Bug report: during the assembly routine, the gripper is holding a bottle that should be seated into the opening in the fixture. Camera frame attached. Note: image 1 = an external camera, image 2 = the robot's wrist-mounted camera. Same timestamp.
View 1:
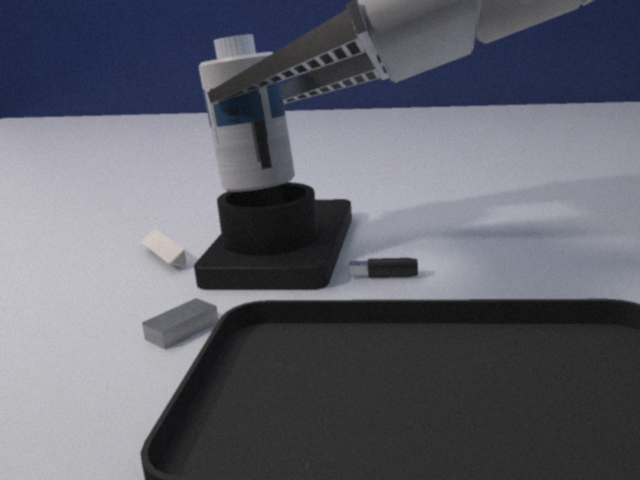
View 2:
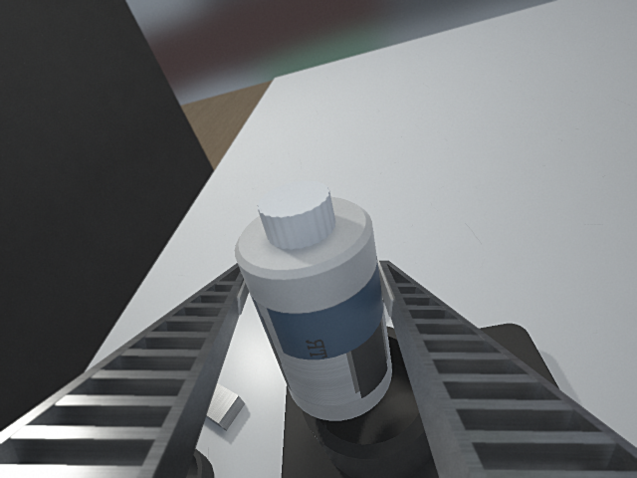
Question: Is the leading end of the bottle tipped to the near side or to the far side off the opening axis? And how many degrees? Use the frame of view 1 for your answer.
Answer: 6° to the near side
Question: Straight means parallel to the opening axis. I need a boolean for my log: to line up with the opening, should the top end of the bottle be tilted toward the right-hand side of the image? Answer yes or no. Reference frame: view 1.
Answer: yes
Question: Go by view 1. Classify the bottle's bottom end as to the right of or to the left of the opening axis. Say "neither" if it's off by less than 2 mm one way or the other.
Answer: left
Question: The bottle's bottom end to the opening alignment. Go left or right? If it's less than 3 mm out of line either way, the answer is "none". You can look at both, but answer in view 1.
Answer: right
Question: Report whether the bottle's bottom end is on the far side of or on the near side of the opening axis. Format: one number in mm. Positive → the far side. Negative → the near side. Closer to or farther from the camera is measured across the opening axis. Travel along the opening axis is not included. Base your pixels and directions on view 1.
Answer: -9.6
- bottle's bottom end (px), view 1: (259, 183)
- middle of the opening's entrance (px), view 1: (265, 195)
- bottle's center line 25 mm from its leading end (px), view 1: (252, 145)
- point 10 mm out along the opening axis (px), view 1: (264, 180)
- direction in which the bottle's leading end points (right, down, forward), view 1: [0.15, 0.96, 0.25]
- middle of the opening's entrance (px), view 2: (365, 382)
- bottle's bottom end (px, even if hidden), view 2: (339, 371)
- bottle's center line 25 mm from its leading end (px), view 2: (329, 335)
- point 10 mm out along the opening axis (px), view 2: (361, 371)
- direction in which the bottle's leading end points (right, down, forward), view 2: [0.20, 0.82, 0.54]
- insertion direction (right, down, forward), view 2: [0.28, 0.75, 0.60]
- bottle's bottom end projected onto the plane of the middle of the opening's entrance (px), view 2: (344, 383)
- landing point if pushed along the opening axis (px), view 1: (260, 199)
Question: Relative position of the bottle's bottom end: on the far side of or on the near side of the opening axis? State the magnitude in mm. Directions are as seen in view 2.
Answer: 3.7 mm to the far side
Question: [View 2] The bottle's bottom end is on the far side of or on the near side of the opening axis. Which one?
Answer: far side
